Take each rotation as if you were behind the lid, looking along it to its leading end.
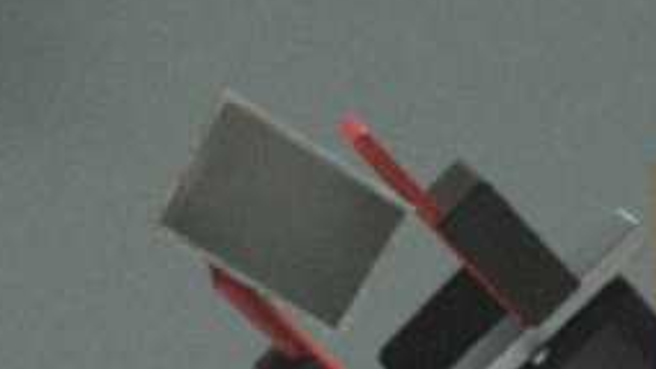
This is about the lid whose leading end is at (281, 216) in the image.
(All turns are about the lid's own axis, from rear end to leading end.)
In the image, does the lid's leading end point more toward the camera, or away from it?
toward
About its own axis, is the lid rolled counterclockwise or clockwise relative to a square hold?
clockwise
